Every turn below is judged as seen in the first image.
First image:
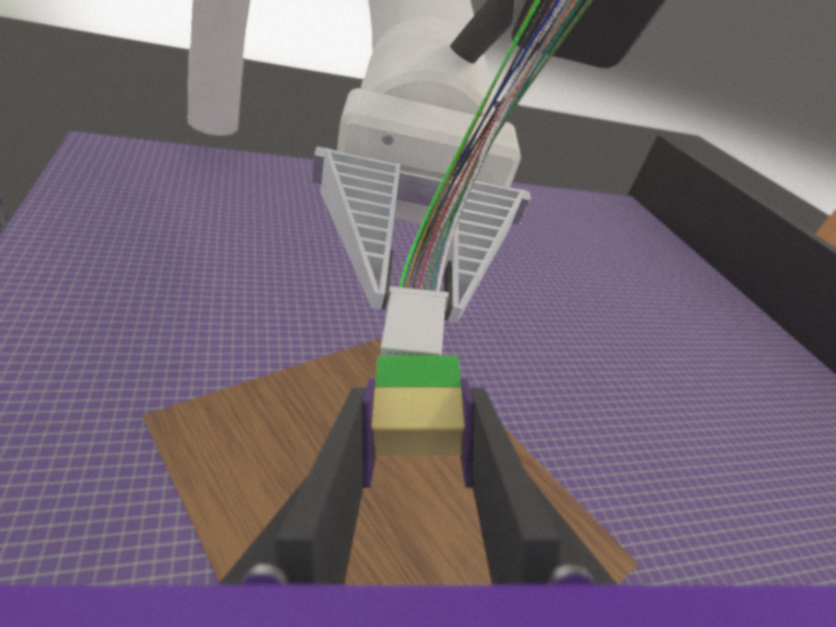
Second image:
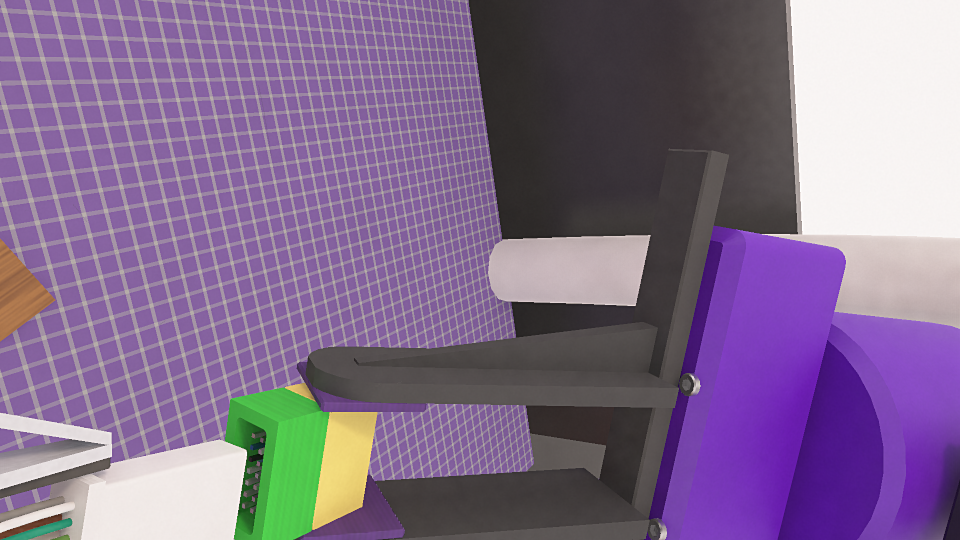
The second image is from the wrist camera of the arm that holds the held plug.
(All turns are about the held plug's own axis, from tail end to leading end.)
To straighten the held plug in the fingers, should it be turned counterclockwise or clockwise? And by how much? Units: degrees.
9° clockwise
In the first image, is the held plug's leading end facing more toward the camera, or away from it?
toward
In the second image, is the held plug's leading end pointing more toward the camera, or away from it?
away
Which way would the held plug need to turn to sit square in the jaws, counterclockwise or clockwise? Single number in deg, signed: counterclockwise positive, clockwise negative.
-9
